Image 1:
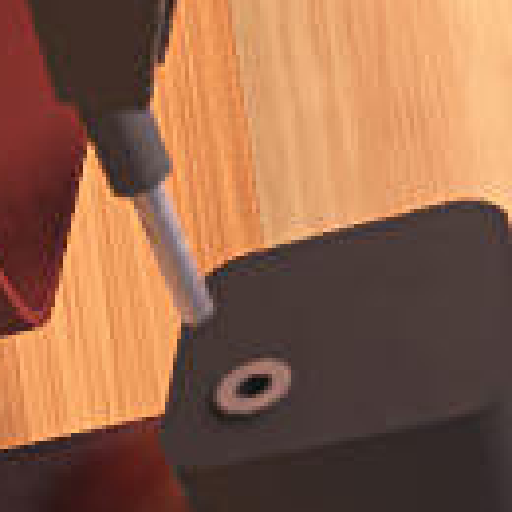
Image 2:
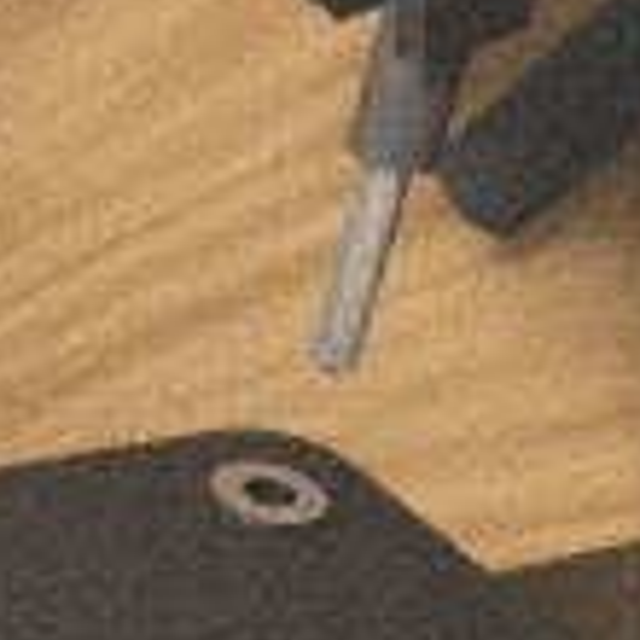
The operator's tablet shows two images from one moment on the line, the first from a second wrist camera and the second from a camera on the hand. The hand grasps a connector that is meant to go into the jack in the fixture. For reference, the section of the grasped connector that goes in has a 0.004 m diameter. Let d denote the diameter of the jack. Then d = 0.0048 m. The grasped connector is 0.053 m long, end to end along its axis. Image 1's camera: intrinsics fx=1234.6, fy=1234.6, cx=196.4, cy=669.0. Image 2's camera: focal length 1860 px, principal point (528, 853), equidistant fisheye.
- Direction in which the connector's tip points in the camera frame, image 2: [-0.29, 0.75, 0.59]
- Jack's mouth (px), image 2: (269, 492)
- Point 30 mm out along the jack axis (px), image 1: (166, 163)
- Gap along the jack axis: 11 mm
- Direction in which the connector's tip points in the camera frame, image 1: [0.34, 0.62, 0.71]
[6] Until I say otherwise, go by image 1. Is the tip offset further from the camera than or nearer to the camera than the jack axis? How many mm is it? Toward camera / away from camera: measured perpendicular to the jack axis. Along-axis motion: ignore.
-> 1 mm further
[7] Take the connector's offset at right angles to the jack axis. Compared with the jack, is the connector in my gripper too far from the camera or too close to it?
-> It's too far from the camera.
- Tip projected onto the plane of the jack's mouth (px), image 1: (229, 391)
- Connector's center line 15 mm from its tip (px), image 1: (152, 203)
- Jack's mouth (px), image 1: (253, 386)
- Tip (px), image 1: (198, 317)
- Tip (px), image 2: (332, 366)
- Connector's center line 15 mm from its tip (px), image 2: (380, 192)
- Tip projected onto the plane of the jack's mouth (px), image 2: (300, 487)
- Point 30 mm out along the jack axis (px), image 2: (361, 146)
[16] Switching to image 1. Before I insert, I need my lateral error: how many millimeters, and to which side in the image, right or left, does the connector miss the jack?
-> 3 mm, left
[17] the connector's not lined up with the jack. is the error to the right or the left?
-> to the left
